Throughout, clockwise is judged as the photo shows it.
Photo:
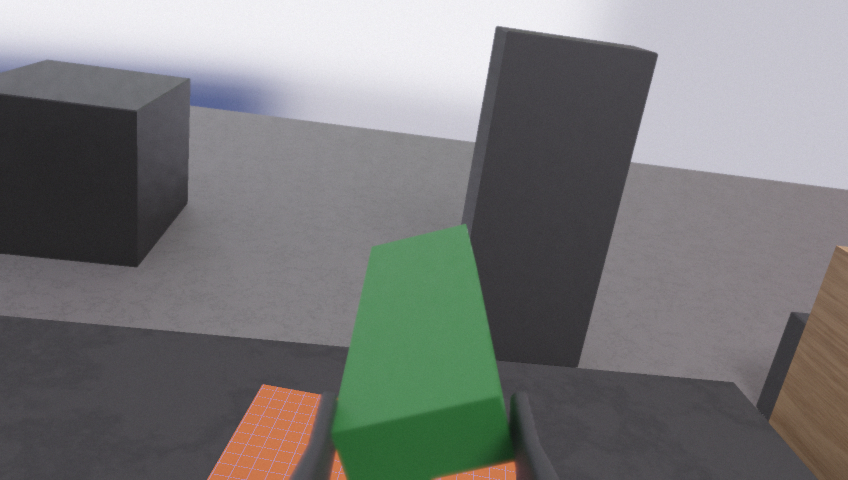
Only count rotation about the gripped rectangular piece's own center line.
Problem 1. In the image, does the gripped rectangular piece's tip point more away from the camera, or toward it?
away
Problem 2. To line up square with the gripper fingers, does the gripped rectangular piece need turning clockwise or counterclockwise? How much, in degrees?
14° clockwise
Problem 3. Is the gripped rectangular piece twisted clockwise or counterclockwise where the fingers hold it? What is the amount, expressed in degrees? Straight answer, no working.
14° counterclockwise
